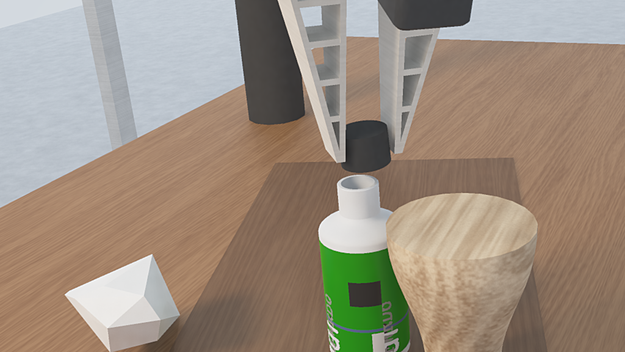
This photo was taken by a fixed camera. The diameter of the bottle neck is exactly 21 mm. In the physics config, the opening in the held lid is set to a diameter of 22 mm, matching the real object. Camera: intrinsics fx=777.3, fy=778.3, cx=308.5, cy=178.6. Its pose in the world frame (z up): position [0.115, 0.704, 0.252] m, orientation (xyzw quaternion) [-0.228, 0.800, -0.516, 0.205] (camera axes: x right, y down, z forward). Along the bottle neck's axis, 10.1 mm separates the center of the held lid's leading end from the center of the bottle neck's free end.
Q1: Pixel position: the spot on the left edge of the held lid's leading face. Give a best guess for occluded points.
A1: [341, 165]
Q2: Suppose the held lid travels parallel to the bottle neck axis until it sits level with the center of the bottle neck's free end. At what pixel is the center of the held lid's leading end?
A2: [367, 181]
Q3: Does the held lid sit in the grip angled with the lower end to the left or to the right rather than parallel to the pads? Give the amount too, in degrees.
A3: 6.1 deg right
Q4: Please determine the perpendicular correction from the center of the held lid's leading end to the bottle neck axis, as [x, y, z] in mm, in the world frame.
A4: [3.7, 3.5, 0.0]
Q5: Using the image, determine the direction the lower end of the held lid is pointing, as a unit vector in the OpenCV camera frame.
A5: [0.15, 0.90, 0.40]
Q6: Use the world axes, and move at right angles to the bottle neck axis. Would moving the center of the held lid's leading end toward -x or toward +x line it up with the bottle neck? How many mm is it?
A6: 4 mm +x
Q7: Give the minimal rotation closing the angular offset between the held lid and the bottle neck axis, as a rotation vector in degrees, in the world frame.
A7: [3, -2, 0]
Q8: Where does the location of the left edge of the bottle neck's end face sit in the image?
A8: [337, 183]
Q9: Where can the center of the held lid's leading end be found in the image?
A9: [366, 162]
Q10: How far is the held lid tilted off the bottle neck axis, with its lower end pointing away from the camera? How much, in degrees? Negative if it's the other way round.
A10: 1.5
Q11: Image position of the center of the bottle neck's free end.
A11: [357, 182]
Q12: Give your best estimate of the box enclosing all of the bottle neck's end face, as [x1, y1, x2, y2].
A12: [337, 174, 377, 190]
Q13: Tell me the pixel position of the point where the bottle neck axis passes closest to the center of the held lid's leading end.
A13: [356, 163]
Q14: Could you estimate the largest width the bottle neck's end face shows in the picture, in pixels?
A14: 40
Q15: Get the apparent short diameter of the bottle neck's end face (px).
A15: 16
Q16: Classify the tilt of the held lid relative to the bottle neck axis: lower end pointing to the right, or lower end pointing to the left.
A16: right
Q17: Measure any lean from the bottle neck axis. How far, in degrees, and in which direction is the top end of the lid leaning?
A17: 3.5° to the left
